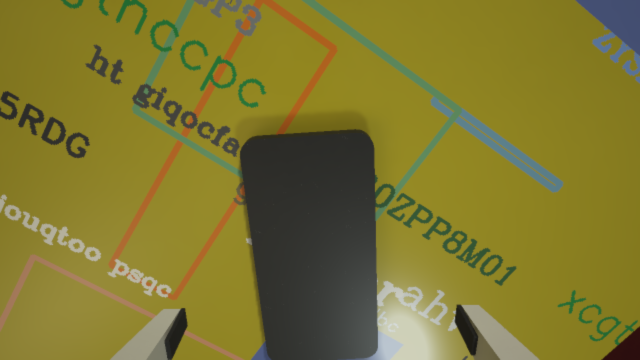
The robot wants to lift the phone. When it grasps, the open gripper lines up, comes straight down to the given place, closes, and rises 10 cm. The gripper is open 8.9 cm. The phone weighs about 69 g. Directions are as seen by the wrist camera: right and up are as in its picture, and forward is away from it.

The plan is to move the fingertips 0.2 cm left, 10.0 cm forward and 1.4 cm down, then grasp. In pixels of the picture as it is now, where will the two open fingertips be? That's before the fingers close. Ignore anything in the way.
(241, 280) and (392, 278)

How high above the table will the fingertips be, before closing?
0.5 cm

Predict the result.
It's held firmly, and lifts cleanly.
